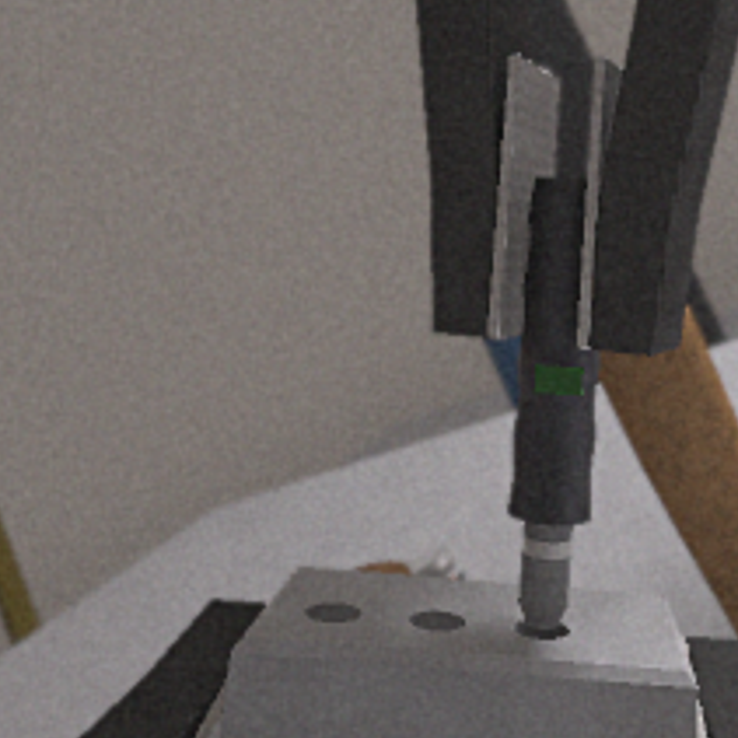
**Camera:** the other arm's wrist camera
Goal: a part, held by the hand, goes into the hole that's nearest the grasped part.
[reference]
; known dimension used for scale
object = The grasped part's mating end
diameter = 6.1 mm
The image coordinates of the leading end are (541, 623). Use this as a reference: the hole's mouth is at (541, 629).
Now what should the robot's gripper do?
It's lined up and straight, so push it straight in.
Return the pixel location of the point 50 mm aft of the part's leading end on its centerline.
(569, 205)
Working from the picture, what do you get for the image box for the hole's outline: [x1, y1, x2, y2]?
[513, 619, 569, 639]
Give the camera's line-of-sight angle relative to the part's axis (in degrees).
73 deg
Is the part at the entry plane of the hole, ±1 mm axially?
yes
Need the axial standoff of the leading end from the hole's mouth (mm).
0.6 mm
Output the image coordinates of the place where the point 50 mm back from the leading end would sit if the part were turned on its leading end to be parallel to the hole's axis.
(569, 205)
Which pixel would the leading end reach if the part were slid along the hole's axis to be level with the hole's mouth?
(541, 629)
